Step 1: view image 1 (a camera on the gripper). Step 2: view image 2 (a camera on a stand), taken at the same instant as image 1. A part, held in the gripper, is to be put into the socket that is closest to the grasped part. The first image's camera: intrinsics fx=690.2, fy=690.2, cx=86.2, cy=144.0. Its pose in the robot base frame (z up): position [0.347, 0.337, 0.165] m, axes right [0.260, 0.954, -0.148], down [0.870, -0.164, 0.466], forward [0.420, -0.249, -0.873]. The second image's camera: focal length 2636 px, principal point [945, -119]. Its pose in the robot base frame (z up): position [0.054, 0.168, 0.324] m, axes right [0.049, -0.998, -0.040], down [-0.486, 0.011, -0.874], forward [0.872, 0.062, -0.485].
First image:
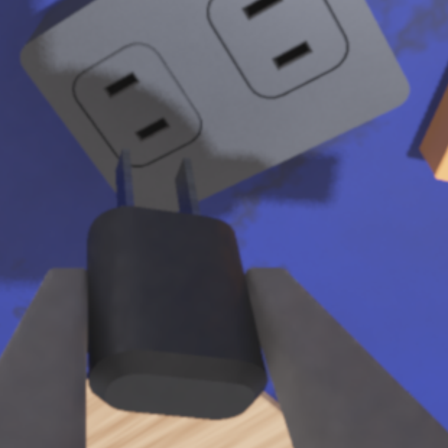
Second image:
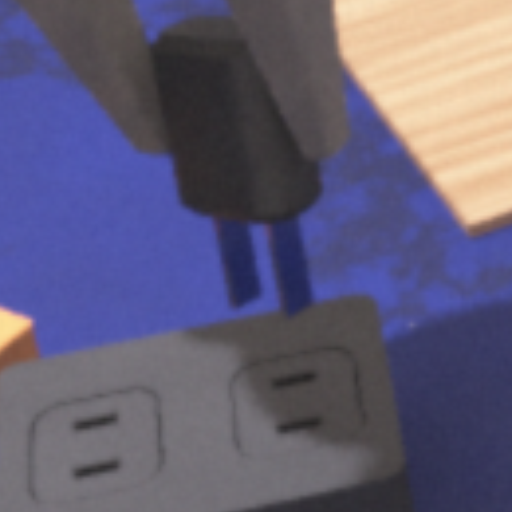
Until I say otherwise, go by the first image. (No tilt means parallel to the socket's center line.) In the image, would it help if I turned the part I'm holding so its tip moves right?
Yes
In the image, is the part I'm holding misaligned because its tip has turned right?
No
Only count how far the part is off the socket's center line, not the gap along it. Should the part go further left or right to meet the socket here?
left
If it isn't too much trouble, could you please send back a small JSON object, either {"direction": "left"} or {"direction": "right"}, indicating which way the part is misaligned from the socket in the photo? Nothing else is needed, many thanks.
{"direction": "right"}
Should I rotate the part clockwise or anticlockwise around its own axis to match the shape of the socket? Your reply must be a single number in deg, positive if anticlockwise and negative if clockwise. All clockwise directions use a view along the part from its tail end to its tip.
-42.7
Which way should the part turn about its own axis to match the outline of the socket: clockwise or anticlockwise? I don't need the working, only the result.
Clockwise
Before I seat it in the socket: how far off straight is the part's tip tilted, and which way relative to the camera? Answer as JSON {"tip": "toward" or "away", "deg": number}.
{"tip": "toward", "deg": 12.2}
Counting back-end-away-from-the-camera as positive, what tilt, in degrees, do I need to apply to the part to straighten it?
-12.2 degrees
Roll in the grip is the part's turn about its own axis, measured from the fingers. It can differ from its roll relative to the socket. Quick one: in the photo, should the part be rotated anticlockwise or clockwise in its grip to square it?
It should be rotated anticlockwise in its grip.
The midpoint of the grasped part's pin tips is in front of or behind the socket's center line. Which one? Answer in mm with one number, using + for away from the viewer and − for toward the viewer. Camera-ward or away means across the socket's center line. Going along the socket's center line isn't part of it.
4.2
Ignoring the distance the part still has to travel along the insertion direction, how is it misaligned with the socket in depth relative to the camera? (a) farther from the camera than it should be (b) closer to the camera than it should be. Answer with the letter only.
a
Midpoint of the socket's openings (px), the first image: [137, 108]
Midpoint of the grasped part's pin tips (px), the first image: [152, 163]
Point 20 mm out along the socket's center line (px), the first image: [128, 150]
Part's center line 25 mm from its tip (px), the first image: [163, 259]
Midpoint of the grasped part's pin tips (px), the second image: [272, 307]
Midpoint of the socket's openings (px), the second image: [296, 401]
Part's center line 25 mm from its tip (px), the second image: [247, 172]
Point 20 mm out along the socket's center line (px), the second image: [278, 310]
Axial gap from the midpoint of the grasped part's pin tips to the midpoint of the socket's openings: 16.2 mm
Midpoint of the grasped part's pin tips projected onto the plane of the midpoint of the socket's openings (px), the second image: [287, 380]
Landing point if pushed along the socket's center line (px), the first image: [157, 128]
